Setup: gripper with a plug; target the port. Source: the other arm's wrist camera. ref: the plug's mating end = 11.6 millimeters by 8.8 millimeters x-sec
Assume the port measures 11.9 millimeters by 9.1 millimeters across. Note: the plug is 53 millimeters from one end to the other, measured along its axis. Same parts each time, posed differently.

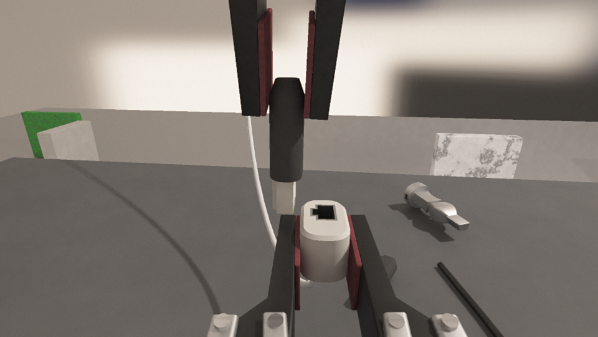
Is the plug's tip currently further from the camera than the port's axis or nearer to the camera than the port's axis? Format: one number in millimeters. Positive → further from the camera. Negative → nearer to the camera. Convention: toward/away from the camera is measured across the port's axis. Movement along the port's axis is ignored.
0.3
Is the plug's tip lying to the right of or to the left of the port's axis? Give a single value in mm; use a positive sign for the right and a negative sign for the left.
-16.7
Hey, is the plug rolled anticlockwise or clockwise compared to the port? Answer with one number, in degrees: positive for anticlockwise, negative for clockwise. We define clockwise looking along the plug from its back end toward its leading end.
-2
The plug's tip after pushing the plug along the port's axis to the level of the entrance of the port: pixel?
[286, 211]

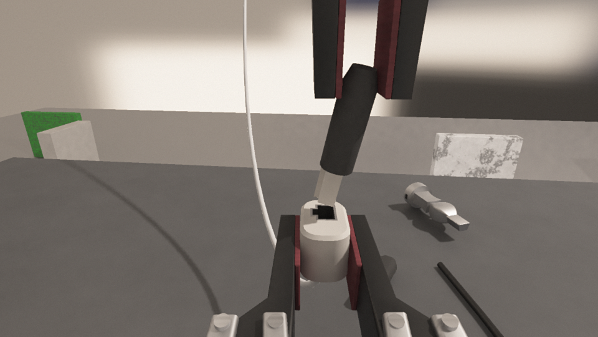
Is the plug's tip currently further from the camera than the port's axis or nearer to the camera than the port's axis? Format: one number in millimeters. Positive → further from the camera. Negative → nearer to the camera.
-1.6
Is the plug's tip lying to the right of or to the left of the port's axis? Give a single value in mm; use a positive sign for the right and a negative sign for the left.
0.5
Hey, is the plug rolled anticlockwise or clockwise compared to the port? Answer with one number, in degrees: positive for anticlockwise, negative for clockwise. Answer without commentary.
-11
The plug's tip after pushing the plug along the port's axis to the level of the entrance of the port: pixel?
[326, 214]

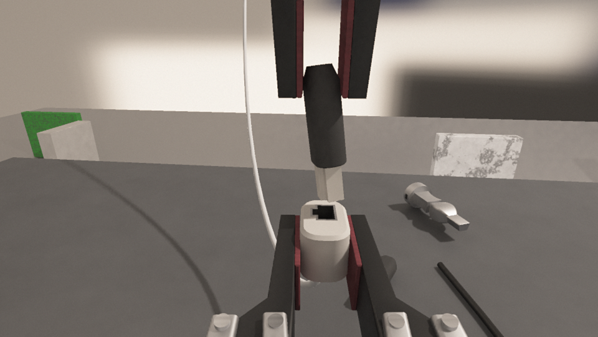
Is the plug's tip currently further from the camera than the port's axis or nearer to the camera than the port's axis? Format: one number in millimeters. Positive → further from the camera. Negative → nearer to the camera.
1.8
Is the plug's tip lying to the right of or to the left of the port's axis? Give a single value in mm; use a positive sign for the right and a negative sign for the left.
2.3
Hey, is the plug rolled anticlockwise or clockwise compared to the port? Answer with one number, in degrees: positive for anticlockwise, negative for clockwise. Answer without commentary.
14
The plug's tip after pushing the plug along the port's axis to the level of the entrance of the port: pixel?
[331, 210]

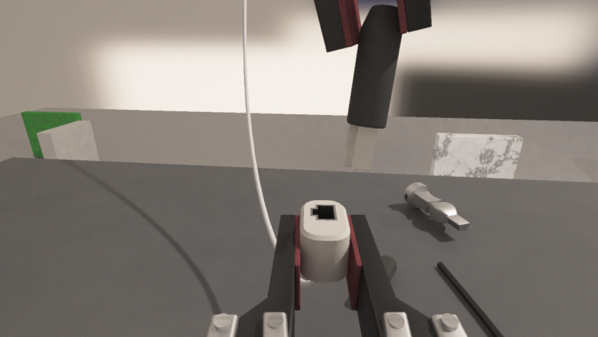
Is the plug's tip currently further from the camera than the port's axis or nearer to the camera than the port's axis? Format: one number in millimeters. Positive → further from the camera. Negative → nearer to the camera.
-9.5
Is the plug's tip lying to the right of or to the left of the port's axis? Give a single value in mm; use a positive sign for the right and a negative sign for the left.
11.6
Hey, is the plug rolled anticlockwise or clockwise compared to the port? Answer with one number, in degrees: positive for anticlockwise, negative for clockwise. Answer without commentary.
0
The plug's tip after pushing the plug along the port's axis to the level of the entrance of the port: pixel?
[354, 225]

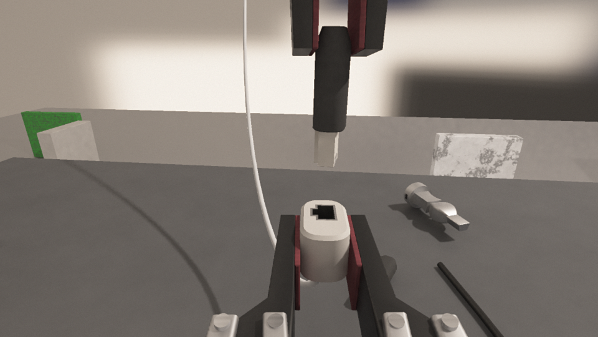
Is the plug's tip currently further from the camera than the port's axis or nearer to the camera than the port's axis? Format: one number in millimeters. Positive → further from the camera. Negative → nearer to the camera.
8.2
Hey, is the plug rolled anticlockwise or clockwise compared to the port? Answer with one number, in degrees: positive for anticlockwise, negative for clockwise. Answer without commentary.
-12
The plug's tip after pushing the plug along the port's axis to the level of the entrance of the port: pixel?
[326, 203]

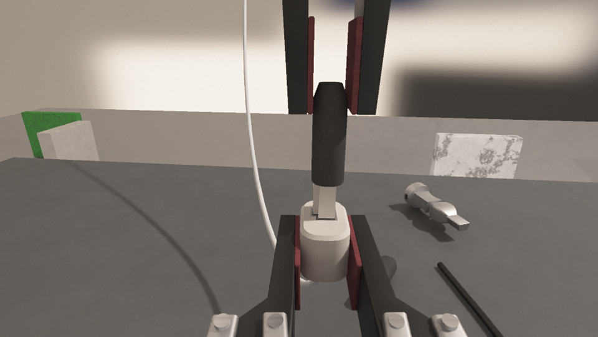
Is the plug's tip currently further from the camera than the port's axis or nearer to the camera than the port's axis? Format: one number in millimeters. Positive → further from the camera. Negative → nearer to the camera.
0.0
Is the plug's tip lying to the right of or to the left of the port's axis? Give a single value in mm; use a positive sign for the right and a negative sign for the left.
0.0
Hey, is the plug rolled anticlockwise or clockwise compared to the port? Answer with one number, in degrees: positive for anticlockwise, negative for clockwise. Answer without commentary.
0
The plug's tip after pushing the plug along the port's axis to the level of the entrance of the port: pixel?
[325, 212]
